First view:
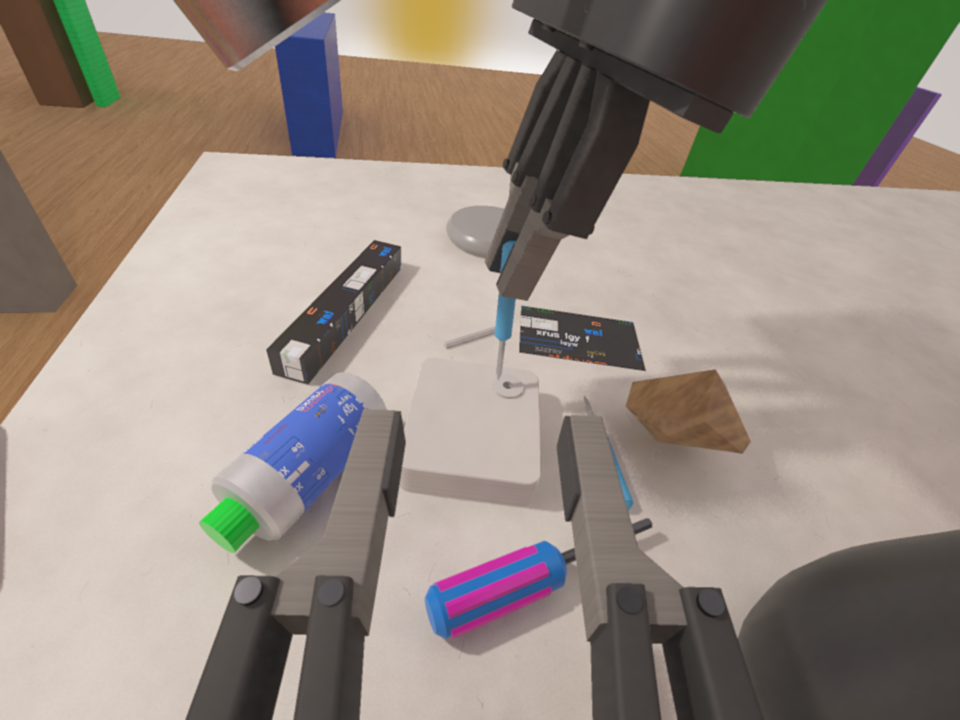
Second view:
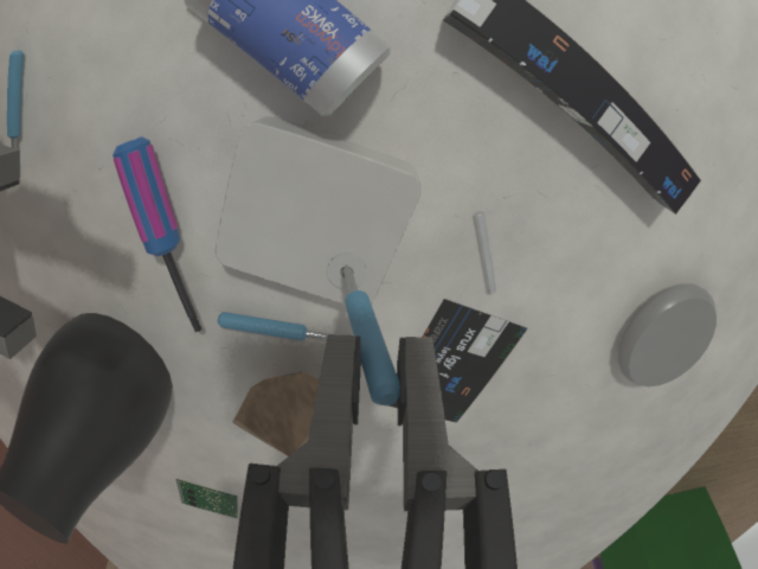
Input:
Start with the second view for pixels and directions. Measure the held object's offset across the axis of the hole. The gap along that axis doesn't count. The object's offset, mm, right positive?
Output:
-0.9 mm
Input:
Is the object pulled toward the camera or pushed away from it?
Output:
pulled
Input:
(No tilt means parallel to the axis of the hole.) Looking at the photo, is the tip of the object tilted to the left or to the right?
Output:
To the left.
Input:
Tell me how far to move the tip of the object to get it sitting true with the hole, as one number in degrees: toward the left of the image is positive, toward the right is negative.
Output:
-13°
